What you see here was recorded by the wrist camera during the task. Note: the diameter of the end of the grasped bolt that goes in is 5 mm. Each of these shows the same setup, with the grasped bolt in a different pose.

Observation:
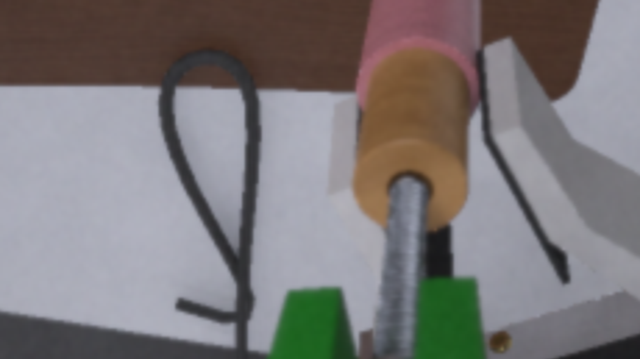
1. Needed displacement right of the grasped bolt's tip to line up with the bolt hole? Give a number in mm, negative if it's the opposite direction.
0.1

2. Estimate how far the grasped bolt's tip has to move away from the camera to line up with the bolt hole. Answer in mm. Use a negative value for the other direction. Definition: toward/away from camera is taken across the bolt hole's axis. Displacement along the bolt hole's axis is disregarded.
-0.1

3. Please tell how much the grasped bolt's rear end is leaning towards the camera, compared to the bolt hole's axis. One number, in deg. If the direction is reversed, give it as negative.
0

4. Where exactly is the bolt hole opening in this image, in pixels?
(410, 189)

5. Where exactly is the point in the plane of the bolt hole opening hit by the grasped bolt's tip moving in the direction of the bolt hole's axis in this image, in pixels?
(409, 190)

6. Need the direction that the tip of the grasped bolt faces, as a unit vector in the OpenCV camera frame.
[0.00, -0.72, 0.69]

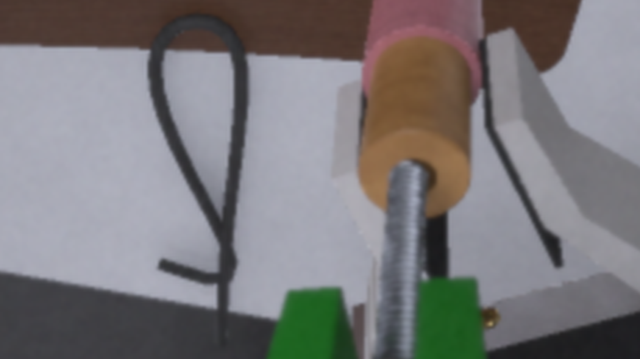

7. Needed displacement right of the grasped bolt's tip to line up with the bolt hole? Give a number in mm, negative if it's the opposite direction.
0.8

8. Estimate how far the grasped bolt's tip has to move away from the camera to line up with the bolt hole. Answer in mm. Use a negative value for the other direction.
4.1

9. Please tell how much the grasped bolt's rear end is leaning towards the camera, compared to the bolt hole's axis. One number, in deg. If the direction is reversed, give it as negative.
-3

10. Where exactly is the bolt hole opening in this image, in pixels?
(414, 177)

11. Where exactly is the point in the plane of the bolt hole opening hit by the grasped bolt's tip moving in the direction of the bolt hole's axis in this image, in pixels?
(410, 151)

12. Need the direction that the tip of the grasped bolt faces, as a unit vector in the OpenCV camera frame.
[0.00, -0.78, 0.62]

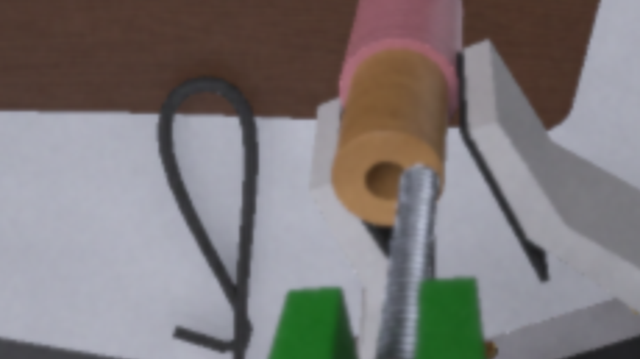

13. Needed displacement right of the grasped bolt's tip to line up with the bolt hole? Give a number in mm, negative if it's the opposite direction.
-4.1

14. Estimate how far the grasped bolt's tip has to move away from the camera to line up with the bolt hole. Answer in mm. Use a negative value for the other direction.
3.6

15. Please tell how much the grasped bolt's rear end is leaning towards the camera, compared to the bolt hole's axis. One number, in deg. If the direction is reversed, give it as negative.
-7

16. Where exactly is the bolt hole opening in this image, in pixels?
(387, 181)

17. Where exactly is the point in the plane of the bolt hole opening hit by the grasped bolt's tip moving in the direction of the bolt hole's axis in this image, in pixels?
(422, 161)

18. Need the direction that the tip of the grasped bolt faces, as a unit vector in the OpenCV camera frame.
[0.04, -0.77, 0.63]

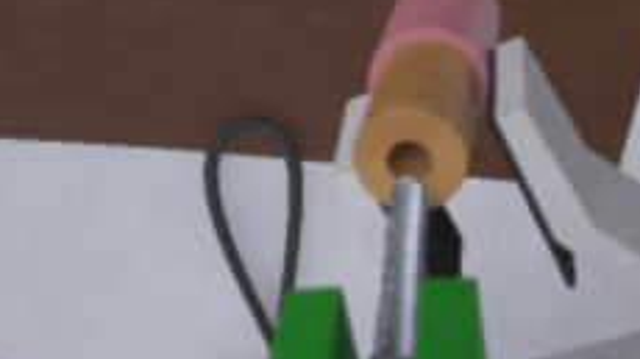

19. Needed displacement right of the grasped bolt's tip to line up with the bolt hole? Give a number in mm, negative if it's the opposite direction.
-0.9

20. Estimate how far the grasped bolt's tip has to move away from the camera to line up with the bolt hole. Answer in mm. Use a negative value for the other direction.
-3.0

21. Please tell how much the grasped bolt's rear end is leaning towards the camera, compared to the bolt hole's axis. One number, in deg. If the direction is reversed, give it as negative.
-6

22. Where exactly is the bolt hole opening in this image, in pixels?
(409, 162)

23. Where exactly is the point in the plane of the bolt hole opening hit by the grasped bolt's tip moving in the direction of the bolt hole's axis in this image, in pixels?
(411, 183)

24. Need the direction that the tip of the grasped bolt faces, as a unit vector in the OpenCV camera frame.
[0.00, -0.72, 0.69]

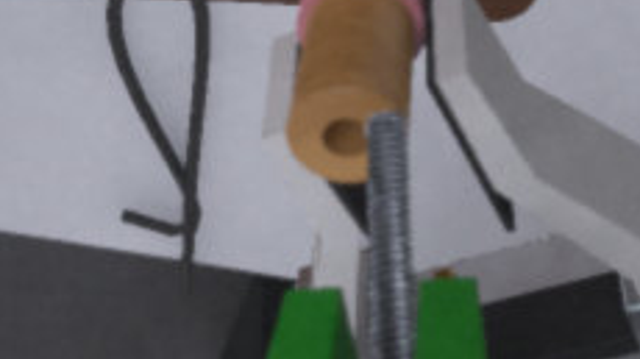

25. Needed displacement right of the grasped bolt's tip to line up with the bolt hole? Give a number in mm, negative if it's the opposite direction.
-4.5

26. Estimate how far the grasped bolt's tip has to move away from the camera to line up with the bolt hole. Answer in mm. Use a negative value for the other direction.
3.9

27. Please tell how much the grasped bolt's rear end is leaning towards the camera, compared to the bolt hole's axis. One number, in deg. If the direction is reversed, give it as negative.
-20

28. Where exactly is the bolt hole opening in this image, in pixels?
(346, 138)

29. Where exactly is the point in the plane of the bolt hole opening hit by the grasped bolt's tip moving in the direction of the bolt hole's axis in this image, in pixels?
(387, 115)

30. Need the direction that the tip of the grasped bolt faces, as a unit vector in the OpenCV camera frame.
[-0.06, -0.95, 0.31]

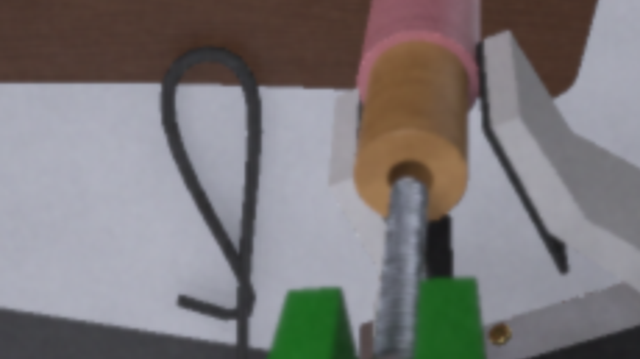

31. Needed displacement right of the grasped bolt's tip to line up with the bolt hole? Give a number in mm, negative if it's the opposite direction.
0.0

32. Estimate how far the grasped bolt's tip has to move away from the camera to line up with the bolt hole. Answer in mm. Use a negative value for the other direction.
0.0

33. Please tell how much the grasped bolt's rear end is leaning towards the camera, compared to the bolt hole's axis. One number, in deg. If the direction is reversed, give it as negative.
0

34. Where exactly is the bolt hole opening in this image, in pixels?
(410, 179)

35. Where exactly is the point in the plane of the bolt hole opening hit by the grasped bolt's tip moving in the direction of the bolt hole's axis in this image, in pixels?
(410, 179)

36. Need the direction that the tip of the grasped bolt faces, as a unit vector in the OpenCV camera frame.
[0.00, -0.72, 0.69]

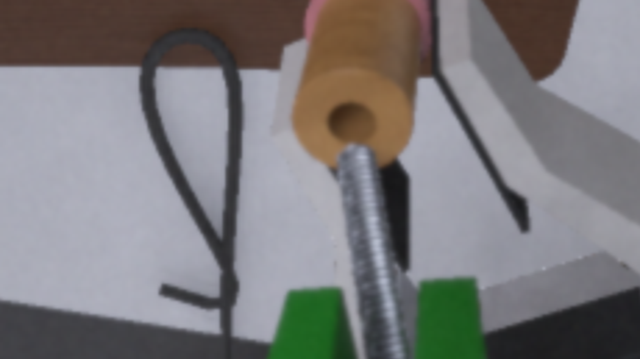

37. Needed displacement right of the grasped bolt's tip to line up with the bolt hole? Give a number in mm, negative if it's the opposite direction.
-1.1

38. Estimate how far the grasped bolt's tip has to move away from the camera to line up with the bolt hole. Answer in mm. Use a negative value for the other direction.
-4.1

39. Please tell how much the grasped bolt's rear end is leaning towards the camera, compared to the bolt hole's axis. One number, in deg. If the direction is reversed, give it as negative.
-11

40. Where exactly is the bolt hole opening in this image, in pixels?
(352, 123)

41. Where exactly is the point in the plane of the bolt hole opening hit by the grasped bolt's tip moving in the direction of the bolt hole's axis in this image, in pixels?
(356, 152)

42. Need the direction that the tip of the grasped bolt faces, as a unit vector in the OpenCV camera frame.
[-0.18, -0.85, 0.50]
